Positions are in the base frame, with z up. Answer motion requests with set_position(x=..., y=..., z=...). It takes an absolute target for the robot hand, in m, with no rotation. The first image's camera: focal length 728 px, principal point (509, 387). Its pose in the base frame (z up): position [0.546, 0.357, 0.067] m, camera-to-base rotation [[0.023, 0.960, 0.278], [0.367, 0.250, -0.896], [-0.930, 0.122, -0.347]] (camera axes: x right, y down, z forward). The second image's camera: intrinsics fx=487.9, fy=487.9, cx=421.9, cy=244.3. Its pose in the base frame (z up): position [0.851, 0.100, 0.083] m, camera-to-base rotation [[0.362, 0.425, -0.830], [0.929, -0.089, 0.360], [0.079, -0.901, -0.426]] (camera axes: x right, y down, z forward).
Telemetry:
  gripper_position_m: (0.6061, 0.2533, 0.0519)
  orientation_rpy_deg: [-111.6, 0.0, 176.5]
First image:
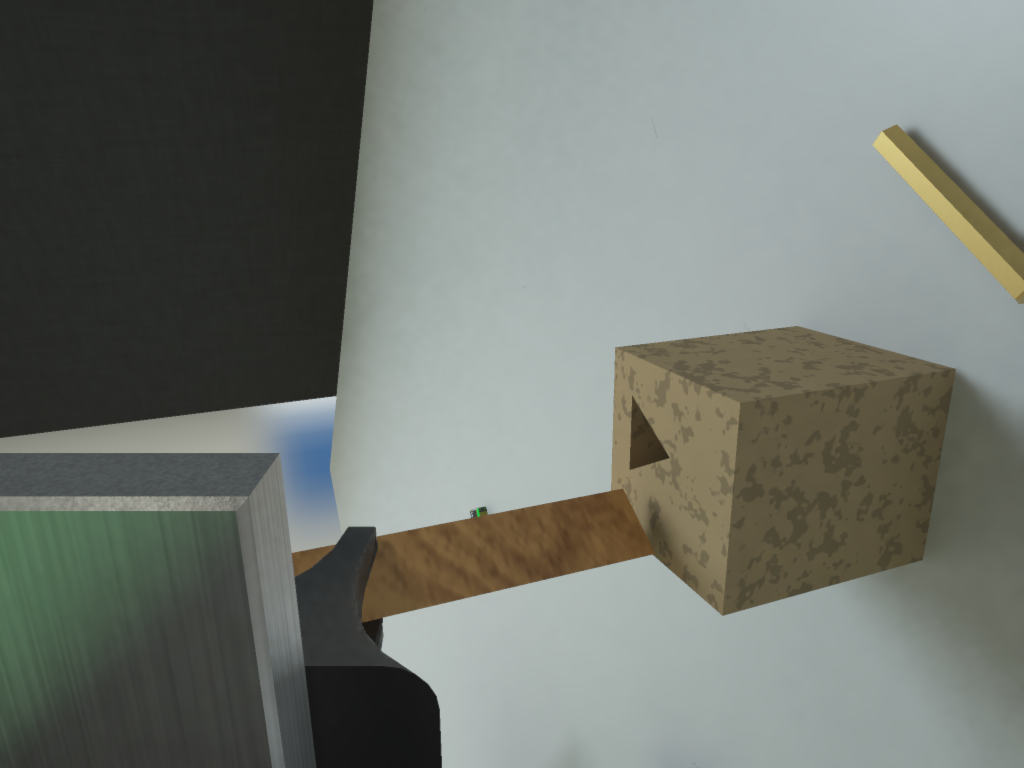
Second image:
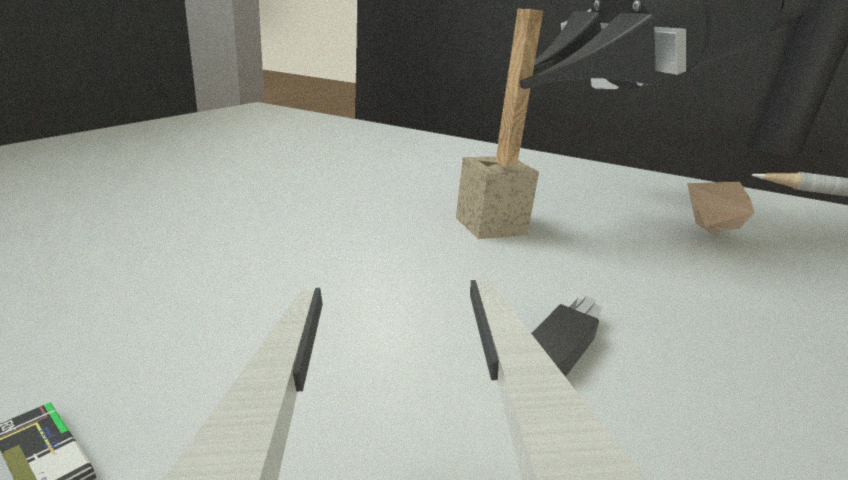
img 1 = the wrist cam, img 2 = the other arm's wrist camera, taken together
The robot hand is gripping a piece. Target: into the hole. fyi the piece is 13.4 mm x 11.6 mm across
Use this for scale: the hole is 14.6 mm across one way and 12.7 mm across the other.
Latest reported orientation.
[-111.6, 0.0, 176.5]
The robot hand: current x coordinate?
0.6061
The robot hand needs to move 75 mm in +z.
set_position(x=0.6061, y=0.2533, z=0.1269)
